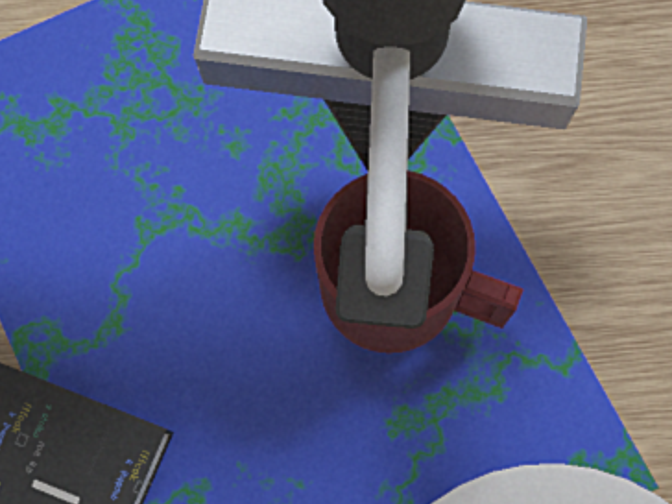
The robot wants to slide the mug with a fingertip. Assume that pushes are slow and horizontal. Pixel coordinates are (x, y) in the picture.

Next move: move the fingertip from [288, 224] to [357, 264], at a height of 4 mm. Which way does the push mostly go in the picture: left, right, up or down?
right

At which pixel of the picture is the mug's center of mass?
[401, 273]

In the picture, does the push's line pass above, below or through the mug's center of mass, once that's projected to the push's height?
Through it

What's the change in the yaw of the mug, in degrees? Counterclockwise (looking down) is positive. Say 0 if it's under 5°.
0
